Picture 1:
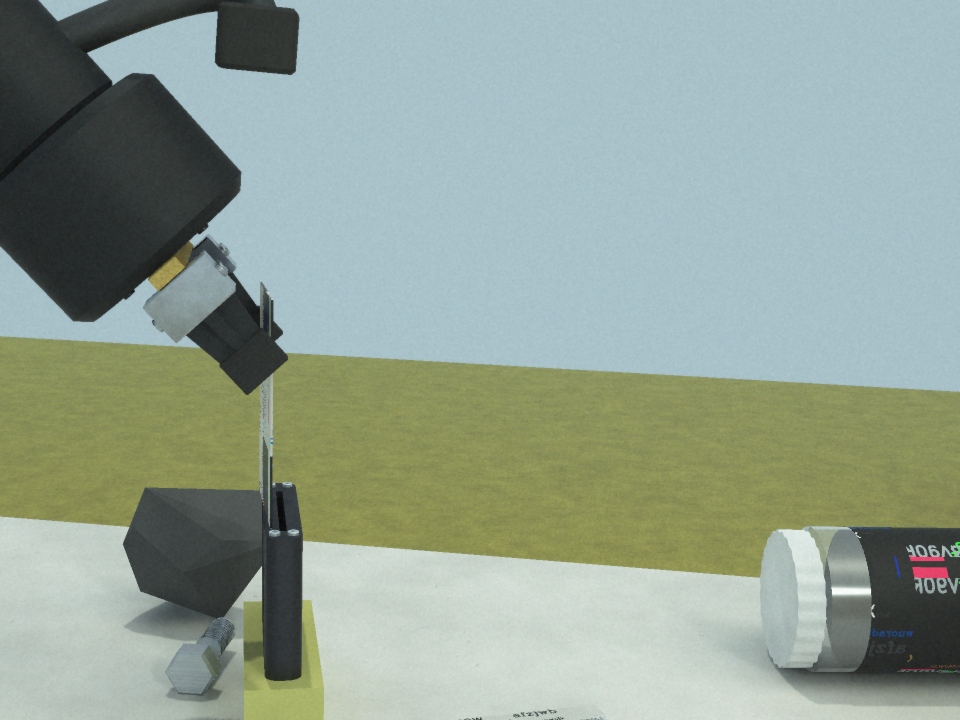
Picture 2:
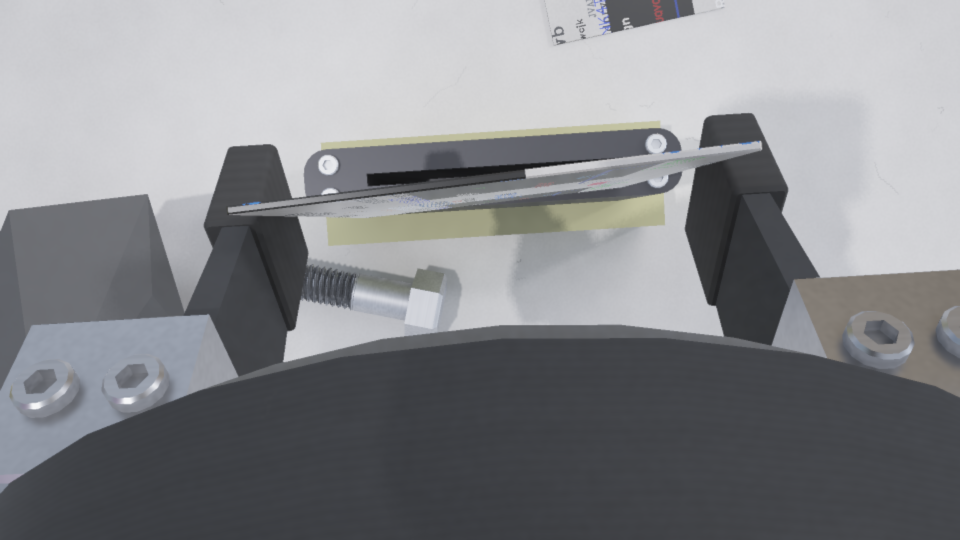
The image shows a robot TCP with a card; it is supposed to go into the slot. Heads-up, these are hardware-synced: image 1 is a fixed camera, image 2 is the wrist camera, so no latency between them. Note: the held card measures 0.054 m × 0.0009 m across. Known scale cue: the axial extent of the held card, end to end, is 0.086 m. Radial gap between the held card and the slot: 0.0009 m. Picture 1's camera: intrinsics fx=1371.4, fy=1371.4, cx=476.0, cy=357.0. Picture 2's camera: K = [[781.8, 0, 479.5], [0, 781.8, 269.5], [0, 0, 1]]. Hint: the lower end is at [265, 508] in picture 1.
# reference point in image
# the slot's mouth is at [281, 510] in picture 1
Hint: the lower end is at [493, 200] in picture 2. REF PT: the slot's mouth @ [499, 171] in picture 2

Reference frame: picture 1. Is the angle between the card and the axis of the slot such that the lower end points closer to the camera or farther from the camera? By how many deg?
0 degrees
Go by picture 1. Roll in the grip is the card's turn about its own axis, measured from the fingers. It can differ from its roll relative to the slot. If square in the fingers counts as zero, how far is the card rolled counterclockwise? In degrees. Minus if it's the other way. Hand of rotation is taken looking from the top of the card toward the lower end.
3
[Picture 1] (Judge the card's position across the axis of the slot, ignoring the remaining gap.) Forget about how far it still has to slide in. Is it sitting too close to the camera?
No
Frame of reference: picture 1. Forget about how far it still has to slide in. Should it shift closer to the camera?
Yes
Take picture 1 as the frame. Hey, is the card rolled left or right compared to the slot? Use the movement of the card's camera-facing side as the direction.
right
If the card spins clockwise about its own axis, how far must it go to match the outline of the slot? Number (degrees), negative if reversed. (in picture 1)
3
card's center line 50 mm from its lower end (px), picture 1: [266, 383]
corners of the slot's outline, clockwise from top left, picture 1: [275, 491], [282, 491], [286, 530], [279, 530]
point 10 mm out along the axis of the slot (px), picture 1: [281, 485]
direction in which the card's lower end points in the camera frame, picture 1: [-0.03, 0.99, 0.17]
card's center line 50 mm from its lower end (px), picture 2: [492, 191]
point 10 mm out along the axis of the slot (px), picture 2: [499, 168]
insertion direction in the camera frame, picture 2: [0.02, -0.06, 1.00]
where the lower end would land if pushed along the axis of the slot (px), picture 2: [493, 200]
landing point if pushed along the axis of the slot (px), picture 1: [265, 509]
